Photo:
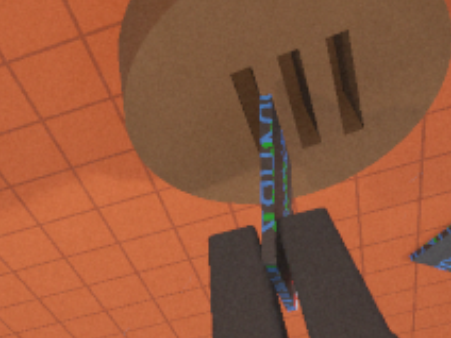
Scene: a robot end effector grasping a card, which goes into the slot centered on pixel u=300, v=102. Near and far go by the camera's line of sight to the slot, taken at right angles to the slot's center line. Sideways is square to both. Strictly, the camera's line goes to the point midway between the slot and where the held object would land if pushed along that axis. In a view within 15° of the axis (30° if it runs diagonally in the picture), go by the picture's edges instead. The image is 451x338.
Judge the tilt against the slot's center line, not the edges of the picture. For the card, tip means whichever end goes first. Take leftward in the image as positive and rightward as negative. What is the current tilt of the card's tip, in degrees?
-16°

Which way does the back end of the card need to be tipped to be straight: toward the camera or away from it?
The back end needs to be tipped toward the camera.

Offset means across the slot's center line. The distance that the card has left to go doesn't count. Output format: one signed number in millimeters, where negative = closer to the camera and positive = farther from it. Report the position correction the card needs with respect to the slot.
-1.3

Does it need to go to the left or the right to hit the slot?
right

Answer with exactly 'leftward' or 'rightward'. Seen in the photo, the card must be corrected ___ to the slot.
rightward
